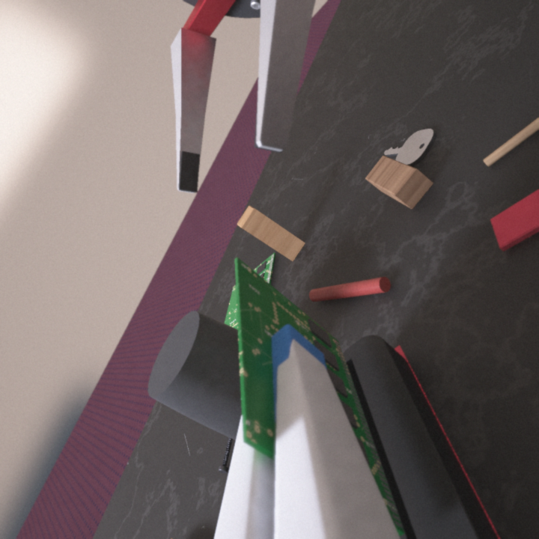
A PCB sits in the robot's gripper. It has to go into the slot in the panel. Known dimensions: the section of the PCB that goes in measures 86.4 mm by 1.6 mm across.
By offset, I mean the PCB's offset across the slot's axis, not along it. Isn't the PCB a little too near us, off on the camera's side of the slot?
No
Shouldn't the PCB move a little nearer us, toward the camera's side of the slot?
Yes
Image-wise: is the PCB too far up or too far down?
Too far up
